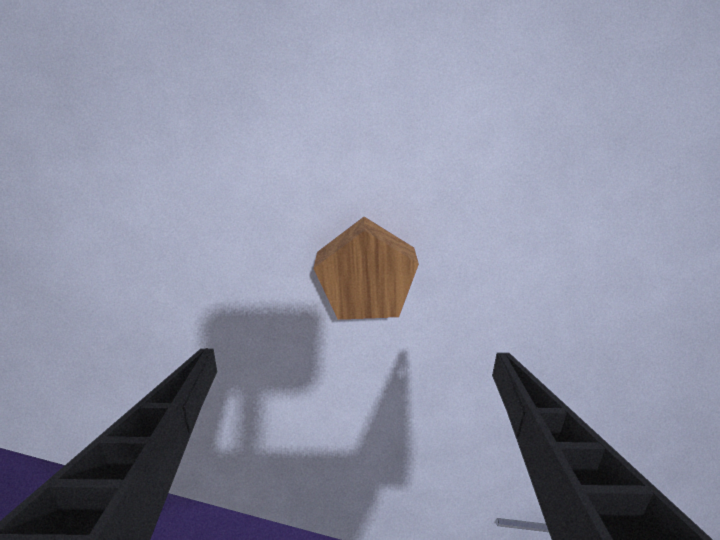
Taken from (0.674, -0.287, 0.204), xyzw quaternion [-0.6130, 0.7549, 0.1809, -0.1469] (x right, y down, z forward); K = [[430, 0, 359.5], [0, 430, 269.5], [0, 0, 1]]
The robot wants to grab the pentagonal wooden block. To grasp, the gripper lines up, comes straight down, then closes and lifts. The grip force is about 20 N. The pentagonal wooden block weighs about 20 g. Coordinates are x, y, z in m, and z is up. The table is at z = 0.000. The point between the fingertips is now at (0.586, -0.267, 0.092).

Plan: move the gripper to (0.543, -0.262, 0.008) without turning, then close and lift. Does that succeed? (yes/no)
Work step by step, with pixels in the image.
Open fingertips: (279, 323) and (446, 325)
Their height above the table: 0.008 m
Way in: clear.
Between the pads: nothing. They close 0.006 m to the side of it.
Answer: no

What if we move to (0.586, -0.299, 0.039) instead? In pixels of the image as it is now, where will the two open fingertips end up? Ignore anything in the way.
(323, 269) and (534, 272)

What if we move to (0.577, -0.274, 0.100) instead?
(239, 395) and (525, 398)
